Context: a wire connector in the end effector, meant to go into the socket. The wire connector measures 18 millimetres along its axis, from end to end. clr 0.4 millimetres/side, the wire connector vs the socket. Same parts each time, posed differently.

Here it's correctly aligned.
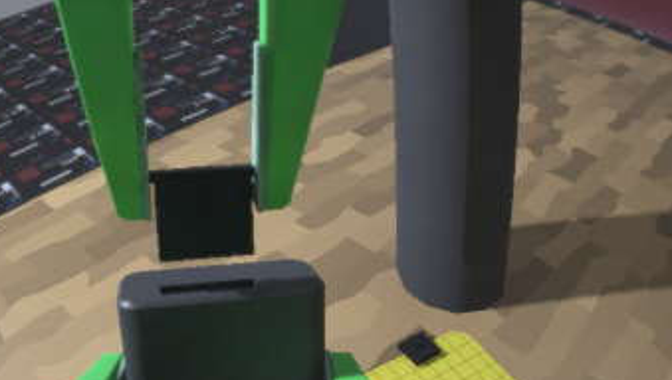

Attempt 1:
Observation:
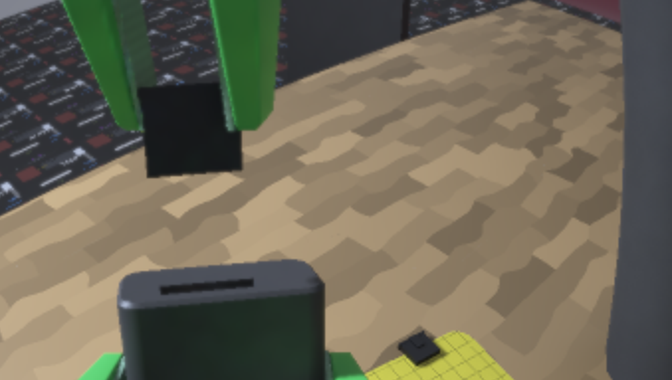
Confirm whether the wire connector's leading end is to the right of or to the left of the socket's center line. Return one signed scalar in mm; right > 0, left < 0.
-1

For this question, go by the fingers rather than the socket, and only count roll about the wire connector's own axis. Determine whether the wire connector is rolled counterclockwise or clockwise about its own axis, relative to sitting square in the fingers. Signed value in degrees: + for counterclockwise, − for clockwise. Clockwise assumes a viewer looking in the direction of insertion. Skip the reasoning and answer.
32

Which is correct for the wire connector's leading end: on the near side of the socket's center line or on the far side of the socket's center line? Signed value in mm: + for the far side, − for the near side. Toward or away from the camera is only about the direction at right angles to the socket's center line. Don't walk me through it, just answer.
3

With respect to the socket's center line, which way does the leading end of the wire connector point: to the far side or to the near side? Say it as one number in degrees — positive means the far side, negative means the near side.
-2
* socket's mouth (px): [208, 286]
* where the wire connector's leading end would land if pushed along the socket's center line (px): [200, 282]
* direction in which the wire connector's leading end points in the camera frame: [0.04, 0.95, 0.31]
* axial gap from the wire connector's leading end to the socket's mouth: 23 mm

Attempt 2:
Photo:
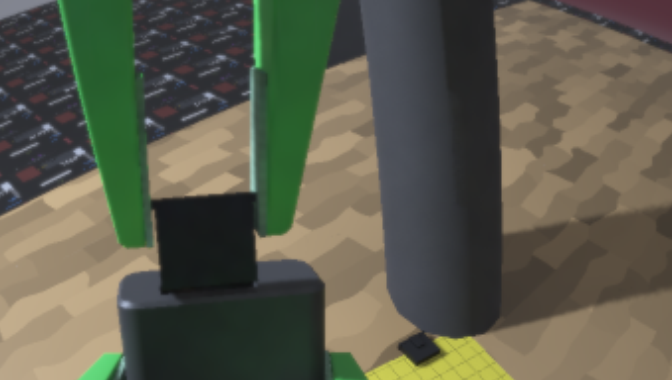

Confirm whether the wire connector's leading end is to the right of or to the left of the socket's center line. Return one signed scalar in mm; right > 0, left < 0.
0

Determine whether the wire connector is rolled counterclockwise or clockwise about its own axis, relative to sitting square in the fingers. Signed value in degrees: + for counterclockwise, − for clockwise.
0

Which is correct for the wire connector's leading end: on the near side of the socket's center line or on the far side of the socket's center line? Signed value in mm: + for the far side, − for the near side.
-4

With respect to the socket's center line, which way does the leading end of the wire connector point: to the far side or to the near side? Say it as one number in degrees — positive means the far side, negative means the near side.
-10
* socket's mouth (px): [208, 286]
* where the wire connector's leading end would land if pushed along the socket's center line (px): [209, 292]
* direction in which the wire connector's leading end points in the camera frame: [0.06, 0.98, 0.17]
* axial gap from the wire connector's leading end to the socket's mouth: 2 mm

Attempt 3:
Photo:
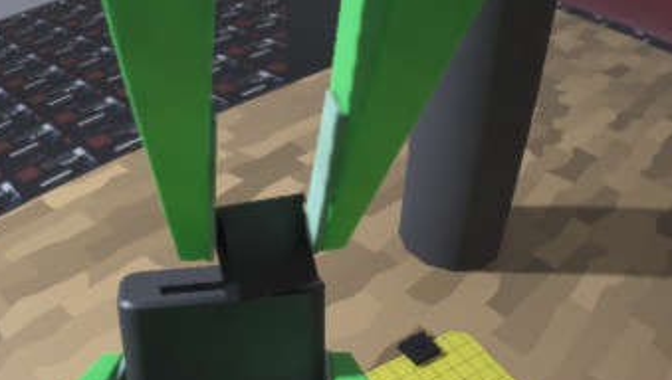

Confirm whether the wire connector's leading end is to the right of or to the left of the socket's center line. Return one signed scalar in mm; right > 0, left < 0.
13

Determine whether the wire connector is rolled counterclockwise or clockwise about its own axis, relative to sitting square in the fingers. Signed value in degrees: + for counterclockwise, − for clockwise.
26

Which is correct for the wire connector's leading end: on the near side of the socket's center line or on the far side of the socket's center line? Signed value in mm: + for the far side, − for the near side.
-8

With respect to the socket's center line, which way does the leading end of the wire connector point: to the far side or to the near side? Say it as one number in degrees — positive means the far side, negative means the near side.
-16
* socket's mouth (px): [208, 286]
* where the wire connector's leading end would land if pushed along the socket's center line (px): [275, 298]
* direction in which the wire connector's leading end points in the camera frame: [0.21, 0.98, 0.07]
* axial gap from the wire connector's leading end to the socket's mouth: 1 mm

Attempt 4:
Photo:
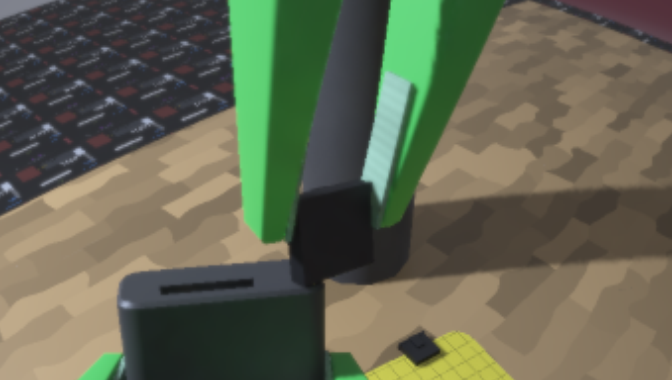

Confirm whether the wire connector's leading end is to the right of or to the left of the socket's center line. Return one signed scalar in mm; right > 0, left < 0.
26

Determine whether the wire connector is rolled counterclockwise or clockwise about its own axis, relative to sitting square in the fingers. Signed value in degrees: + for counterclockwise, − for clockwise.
6

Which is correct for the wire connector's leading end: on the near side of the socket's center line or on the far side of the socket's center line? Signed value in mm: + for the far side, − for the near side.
4

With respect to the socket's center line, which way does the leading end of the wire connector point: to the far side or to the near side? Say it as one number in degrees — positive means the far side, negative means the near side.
1
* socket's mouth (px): [208, 286]
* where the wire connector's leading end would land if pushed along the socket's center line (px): [334, 277]
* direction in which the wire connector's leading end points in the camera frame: [0.10, 0.93, 0.34]
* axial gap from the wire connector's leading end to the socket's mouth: 1 mm

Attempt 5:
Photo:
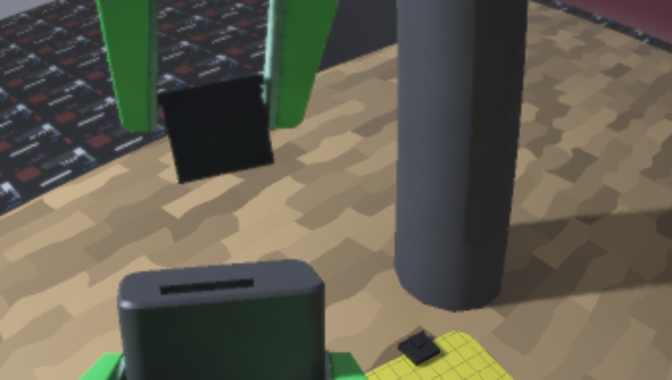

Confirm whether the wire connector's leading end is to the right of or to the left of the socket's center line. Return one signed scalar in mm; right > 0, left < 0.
5

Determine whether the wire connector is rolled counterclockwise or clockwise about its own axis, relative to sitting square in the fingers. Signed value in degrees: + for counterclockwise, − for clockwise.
0

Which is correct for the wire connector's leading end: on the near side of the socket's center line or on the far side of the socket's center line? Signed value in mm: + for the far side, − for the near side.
1

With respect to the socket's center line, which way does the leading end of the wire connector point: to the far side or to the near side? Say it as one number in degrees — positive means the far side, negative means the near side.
1
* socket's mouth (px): [208, 286]
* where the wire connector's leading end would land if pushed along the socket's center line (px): [230, 283]
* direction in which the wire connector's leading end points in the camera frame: [0.17, 0.92, 0.36]
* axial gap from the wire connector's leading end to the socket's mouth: 23 mm

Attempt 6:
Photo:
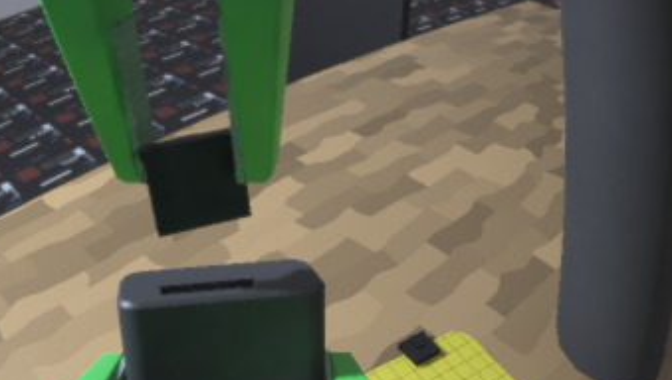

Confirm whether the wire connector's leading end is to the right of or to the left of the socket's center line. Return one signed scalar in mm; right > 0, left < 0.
0

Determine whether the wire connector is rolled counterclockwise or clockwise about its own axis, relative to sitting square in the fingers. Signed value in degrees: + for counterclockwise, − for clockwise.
29

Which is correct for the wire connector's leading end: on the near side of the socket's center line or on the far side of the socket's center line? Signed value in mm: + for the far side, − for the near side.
2

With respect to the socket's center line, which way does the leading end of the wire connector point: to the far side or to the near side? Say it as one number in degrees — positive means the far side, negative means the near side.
6
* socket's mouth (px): [208, 286]
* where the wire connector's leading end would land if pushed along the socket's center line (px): [207, 283]
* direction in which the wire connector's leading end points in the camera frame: [0.12, 0.89, 0.45]
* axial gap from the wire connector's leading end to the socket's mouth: 13 mm

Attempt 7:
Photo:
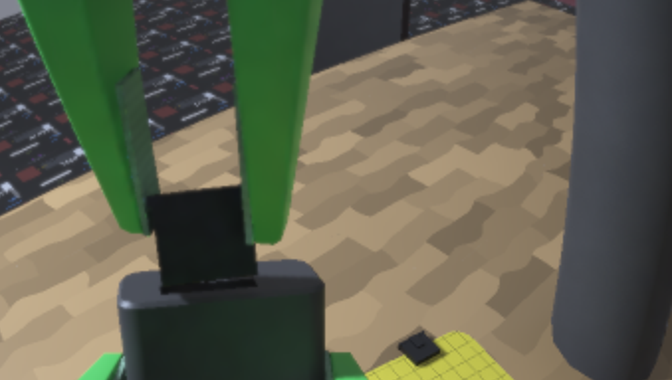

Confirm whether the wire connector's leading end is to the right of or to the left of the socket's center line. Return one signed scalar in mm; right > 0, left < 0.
0

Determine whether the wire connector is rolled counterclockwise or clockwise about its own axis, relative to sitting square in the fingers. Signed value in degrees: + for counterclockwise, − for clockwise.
22

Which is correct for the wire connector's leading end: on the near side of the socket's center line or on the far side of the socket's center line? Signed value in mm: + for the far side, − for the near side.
-4

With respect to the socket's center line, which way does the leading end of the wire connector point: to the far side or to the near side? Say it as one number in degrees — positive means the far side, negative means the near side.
-7
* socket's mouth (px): [208, 286]
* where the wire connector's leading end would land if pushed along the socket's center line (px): [210, 292]
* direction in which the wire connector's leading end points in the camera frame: [0.09, 0.97, 0.22]
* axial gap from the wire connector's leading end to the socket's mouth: 3 mm
